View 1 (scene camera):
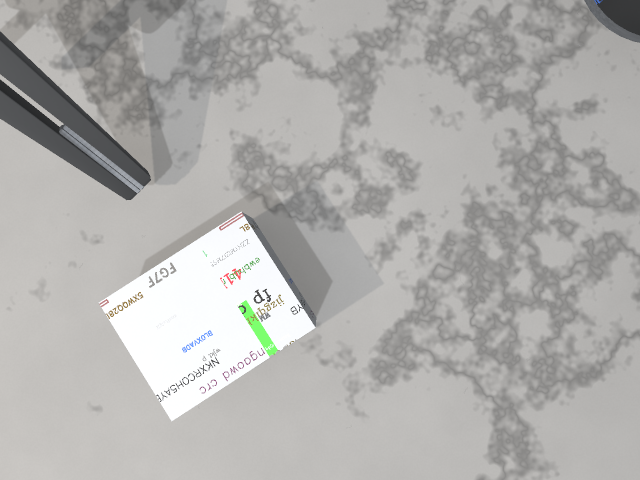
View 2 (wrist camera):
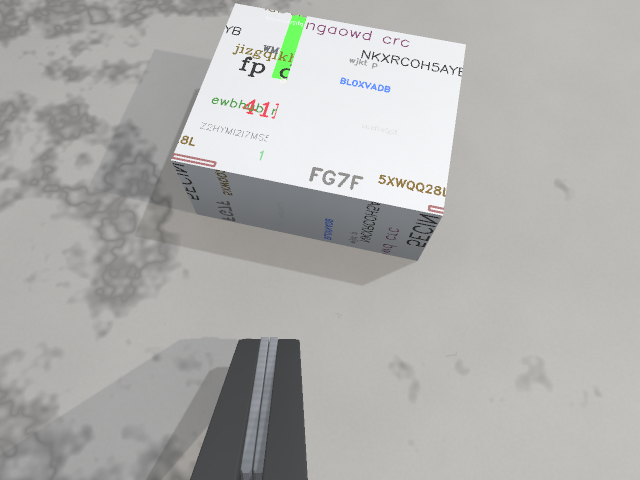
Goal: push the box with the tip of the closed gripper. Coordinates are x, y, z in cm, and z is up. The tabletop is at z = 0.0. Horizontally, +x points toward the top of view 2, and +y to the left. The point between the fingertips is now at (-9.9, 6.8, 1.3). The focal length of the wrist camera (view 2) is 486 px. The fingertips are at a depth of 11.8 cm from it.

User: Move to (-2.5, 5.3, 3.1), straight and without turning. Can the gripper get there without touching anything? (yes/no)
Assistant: no

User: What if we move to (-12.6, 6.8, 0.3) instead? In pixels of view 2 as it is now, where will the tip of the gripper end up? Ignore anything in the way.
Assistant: (268, 470)
